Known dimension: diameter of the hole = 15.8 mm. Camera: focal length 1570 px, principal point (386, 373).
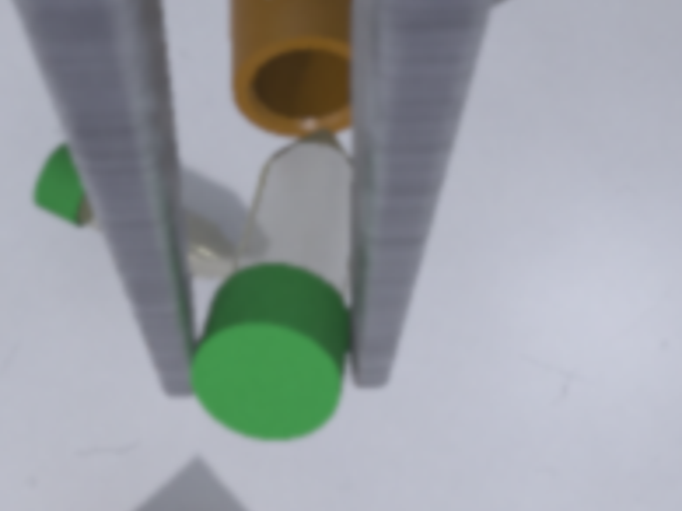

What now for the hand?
Swing the gripped piece's tail end 9° right and 19° away from the camera, pivoting on its leading end. Move the gripped piece 0.0020 m left and 0.0008 m toward the camera. Then guide it straight in.
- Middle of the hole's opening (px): (306, 90)
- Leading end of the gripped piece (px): (324, 139)
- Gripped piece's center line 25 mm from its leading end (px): (301, 235)
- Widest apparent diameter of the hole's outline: 105 px
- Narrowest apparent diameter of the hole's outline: 71 px
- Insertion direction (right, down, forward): [-0.08, -0.85, 0.53]
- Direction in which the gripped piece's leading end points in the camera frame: [0.09, -0.63, 0.77]
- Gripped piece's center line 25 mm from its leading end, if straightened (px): (334, 278)
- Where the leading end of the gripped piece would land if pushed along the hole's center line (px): (320, 92)
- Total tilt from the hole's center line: 21°
